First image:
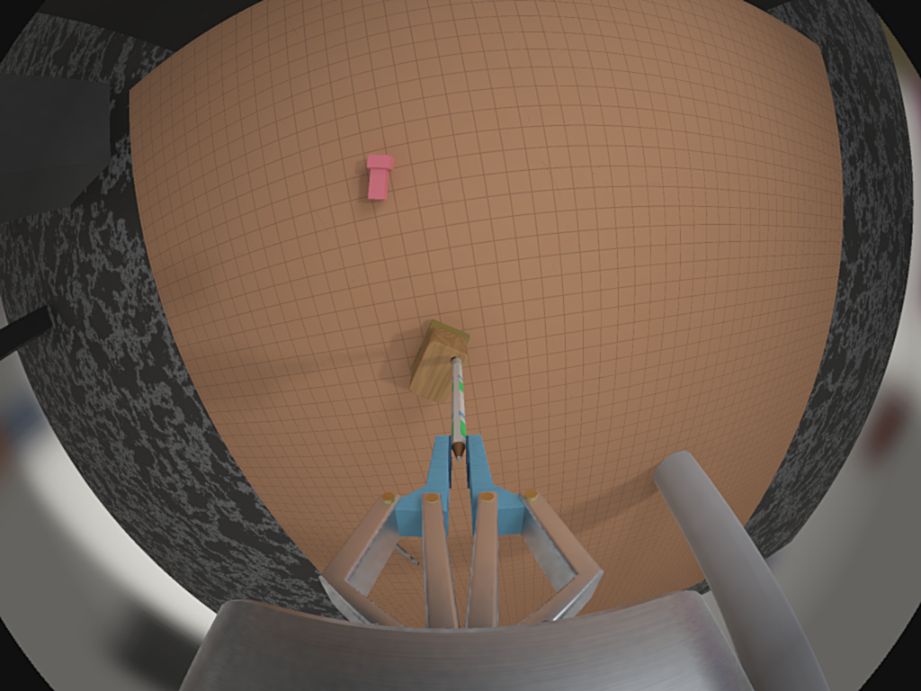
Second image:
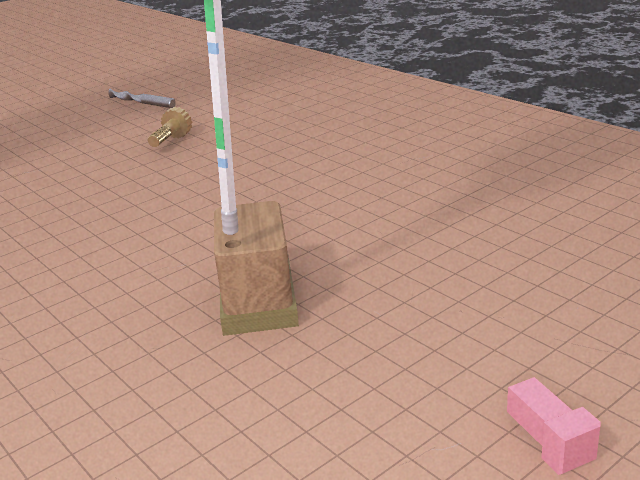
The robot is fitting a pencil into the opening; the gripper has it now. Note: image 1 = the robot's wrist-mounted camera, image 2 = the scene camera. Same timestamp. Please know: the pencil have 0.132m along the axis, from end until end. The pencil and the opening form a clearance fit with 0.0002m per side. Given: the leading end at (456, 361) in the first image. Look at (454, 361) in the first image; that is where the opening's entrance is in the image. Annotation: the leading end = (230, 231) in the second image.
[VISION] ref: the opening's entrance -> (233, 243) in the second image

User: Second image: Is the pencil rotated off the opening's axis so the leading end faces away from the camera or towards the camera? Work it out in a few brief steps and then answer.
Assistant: If it were straight, the pencil would be seen about 63° from end-on
It's seen about 56° from end-on
Its tail end leans 63 - 56 = 7° towards the camera, so its leading end points away from the camera
Final answer: Away

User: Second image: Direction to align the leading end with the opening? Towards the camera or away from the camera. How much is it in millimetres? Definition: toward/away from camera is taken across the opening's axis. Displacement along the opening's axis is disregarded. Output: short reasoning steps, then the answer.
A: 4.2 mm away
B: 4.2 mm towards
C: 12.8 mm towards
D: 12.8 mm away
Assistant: The second image: leading end at (230, 231), opening at (233, 243)
The first image: leading end at (456, 361), opening at (454, 361)
Let g be the gap along the axis, d the offset away from the second image's camera, and s the offset to the right in the second image
s ≈ -0.2 mm
In the second image it looks 5.9 mm out along the axis: 0.88 g + 0.47 d = 5.9
In the first image it looks 0.6 mm out along the axis: 0.45 g + 0.83 d - 0.33 s = 0.6
Solving: g = 9.0 mm, d = -4.2 mm
Final answer: A
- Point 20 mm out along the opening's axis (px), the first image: (454, 372)
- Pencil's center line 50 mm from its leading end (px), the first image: (457, 387)
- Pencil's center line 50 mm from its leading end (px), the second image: (223, 138)
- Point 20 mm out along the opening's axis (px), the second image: (227, 207)
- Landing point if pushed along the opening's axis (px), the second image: (233, 248)
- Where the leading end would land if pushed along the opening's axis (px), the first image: (456, 356)

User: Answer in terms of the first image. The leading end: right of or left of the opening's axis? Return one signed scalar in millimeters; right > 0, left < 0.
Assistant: 1.8

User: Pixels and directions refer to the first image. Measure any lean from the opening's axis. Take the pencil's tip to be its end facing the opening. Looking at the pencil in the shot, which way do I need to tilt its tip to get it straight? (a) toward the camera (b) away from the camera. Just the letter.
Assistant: a

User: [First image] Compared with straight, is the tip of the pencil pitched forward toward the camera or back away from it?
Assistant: The tip is pitched back away from the camera.
